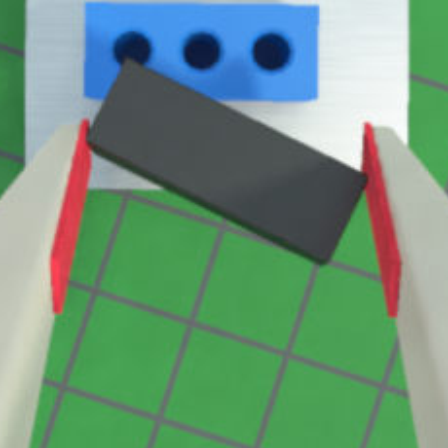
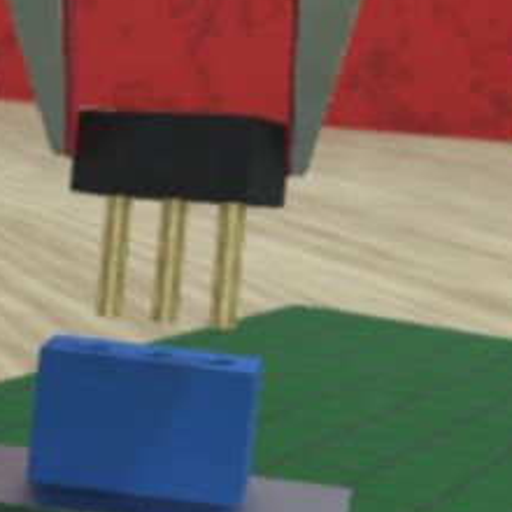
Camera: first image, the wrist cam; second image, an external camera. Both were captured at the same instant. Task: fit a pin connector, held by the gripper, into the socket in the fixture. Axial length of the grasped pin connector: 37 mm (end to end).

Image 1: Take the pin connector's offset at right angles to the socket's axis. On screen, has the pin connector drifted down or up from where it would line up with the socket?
Down

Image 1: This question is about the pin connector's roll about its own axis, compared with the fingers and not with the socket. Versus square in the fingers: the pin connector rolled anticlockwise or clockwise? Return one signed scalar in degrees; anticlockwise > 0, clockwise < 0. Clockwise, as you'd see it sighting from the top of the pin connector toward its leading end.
-26

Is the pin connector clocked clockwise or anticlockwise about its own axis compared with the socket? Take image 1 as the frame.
clockwise

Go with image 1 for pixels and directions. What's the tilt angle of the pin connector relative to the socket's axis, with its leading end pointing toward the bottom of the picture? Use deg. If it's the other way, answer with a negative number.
9

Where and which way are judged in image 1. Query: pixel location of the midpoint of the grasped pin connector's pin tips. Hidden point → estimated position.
(226, 185)

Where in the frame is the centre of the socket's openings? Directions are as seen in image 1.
(201, 50)

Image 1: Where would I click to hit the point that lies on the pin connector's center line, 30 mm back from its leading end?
(226, 163)

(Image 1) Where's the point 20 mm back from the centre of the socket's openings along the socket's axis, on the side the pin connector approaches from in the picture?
(202, 43)

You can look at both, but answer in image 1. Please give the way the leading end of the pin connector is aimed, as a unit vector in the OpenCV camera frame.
[0.02, 0.15, 0.99]

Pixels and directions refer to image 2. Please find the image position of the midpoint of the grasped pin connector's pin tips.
(163, 322)

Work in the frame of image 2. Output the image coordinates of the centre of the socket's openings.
(153, 353)

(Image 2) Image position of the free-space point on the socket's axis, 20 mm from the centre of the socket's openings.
(164, 248)

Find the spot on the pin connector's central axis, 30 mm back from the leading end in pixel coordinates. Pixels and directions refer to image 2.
(179, 154)

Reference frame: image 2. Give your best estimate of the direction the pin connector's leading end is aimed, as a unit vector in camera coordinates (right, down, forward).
[-0.09, 0.99, -0.07]

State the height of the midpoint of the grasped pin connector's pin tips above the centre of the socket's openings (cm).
0.98 cm

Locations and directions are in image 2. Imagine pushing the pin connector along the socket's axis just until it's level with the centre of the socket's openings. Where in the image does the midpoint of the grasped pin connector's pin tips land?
(158, 377)

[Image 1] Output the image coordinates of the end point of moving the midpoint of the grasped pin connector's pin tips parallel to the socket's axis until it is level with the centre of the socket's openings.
(224, 182)
